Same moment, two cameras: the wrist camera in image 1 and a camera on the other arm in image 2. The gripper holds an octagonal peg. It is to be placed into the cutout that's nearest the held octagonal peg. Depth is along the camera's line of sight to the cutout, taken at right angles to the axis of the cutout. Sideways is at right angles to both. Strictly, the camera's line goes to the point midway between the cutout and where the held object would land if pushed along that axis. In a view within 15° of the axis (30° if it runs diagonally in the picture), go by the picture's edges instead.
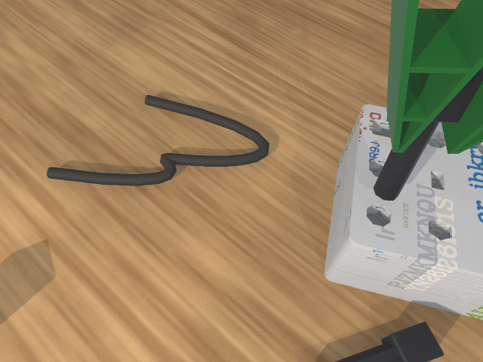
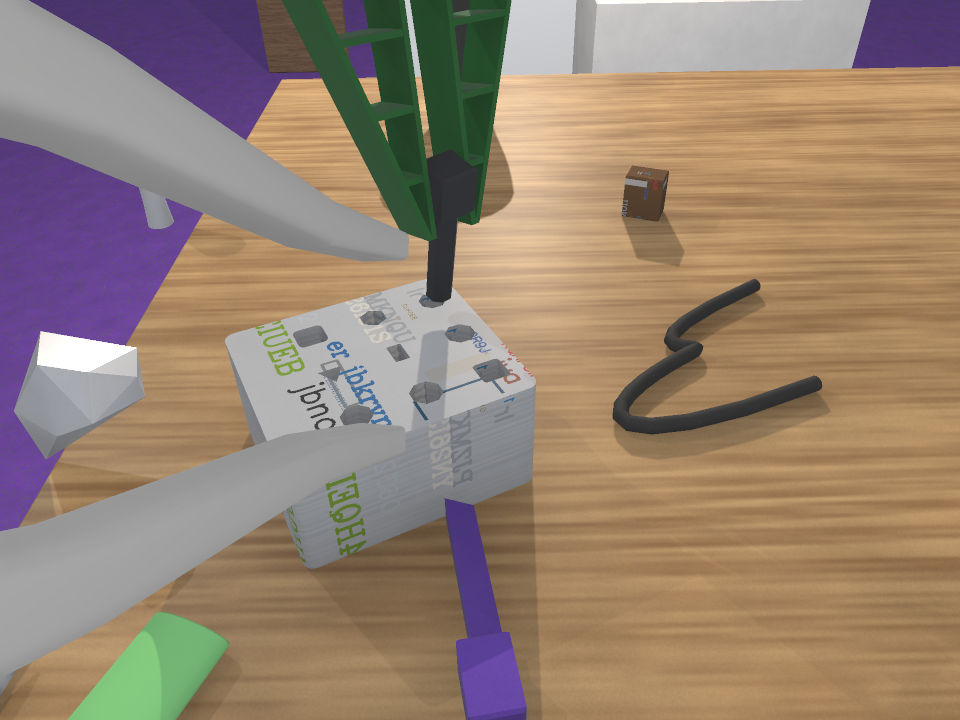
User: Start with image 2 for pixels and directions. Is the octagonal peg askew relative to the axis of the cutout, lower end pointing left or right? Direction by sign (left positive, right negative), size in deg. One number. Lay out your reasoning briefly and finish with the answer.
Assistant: Lower end at (439, 293)
50 mm back along its center line: (446, 185)
If it were straight, that would be at (431, 171)
The difference has a component of 13.1 px right
At about 2.95 px/mm, that's 13.1 / 2.95 = 4.4 mm
Its top leans asin(4.4 / 50) = 5° that way, so its lower end points left
=> +5
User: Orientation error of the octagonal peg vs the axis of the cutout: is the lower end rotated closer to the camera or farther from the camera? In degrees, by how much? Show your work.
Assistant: Lower end at (439, 293)
50 mm back along its center line: (446, 185)
If it were straight, that would be at (431, 171)
The difference has a component of 11.8 px closer to the camera
At about 1.27 px/mm, that's 11.8 / 1.27 = 9.3 mm
Its top leans asin(9.3 / 50) = 11° that way, so its lower end points farther from the camera
=> 11° farther
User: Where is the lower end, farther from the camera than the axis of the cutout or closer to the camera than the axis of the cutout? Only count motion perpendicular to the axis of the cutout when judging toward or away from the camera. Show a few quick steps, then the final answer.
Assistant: Image 2: lower end at (439, 293), cutout at (432, 300)
Image 1: lower end at (385, 191), cutout at (378, 214)
Let g be the gap along the axis, d the offset away from image 2's camera, and s the offset to the right in image 2
s ≈ 2.8 mm
In image 2 it looks 2.5 mm out along the axis: 0.83 g + 0.55 d = 2.5
In image 1 it looks 9.4 mm out along the axis: 0.58 g - 0.82 d - 0.05 s = 9.4
Solving: g = 7.3 mm, d = -6.5 mm
=> Closer
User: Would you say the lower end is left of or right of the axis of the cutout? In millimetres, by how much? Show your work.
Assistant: Lower end at (439, 293), cutout at (432, 300)
Gap along the axis ≈ 7.3 mm
Pushed straight in, it lands at (439, 309)
Its miss has a component of 7.1 px right
Scale that way ≈ 2.55 px/mm
Offset = 7.1 / 2.55 = 2.8 mm
=> 2.8 mm right
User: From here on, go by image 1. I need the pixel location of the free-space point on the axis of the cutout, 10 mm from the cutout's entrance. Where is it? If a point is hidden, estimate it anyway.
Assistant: (387, 203)
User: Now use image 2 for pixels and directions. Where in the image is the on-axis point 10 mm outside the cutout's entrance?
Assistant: (430, 279)
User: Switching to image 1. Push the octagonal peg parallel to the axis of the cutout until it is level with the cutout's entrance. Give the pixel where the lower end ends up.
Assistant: (379, 200)
